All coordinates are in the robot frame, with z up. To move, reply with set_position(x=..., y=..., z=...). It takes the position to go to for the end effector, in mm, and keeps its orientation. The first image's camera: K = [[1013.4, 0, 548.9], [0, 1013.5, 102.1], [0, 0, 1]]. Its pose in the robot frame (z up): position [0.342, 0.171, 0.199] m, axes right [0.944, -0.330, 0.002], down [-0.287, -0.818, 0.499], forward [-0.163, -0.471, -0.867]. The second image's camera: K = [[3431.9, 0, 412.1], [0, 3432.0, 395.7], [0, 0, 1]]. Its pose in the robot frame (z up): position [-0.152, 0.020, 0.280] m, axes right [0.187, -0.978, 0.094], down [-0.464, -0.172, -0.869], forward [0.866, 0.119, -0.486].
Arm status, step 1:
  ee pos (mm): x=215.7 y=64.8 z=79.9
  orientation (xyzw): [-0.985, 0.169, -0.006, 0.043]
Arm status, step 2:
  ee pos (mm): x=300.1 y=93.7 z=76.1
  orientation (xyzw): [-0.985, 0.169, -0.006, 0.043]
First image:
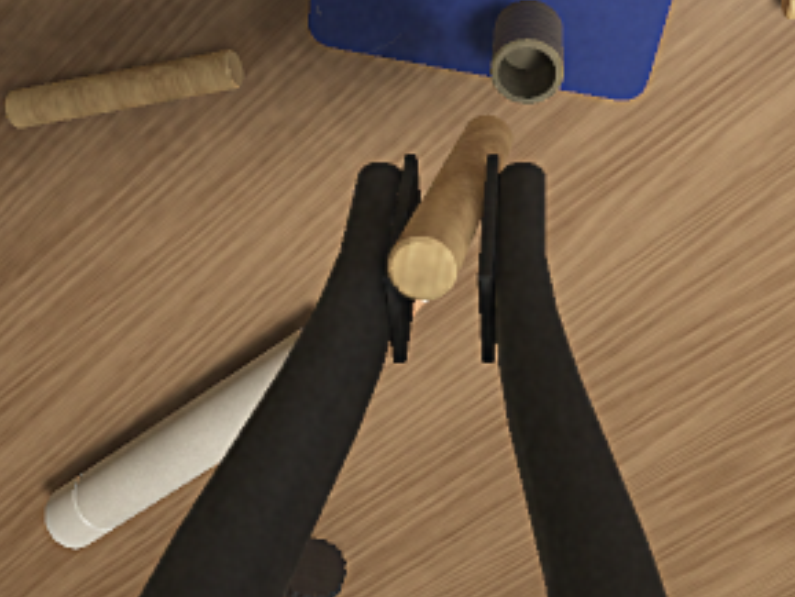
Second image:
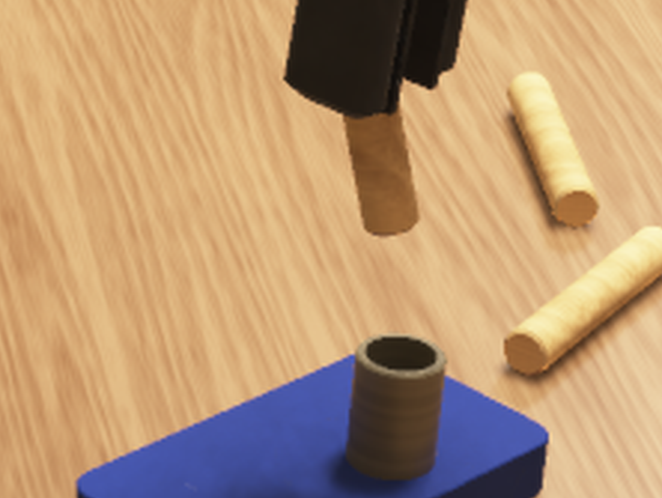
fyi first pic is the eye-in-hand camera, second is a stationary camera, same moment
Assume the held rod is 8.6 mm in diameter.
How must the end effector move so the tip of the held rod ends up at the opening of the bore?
set_position(x=305.7, y=91.1, z=51.9)
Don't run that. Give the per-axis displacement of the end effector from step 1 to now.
x=84.4 y=28.9 z=-3.8
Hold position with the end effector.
set_position(x=300.1, y=93.7, z=76.1)
